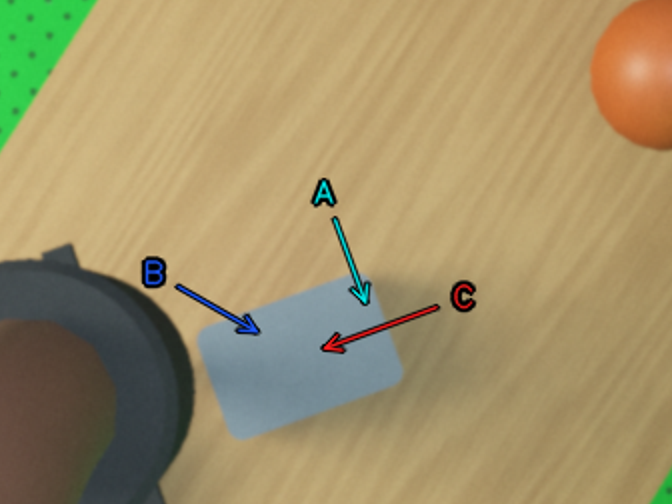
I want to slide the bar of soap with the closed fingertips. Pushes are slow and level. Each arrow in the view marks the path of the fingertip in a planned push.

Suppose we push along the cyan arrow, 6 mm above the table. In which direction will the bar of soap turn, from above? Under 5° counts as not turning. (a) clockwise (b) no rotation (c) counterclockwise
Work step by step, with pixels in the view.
The push goes from [334, 219] to [365, 301].
In the view, it goes mostly down.
The center of mass is at [299, 355].
The push's line passes right of the center of mass.
Pushing down, right of the center of mass, turns it clockwise.
Answer: a
